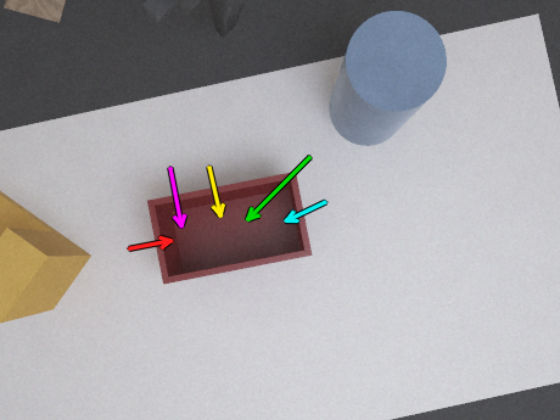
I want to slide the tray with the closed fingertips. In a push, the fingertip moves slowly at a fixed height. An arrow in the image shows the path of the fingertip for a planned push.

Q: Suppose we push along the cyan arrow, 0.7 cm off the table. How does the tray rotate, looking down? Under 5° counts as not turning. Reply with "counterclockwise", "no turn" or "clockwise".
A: no turn
